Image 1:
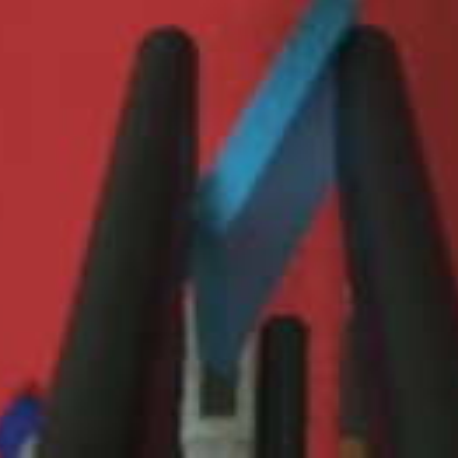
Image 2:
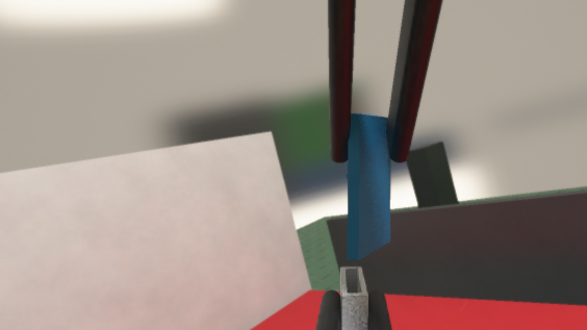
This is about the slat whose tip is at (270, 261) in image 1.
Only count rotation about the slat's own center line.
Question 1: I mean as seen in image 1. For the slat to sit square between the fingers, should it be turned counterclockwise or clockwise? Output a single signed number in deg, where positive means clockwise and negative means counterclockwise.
-31
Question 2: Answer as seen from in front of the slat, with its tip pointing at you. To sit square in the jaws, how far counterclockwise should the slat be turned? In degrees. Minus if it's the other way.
-31
